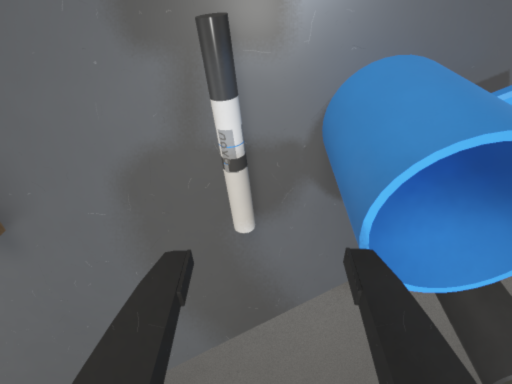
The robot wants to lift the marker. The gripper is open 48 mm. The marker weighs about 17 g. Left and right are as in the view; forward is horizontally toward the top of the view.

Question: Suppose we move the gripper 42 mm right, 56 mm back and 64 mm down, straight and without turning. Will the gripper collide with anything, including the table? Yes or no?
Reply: Yes
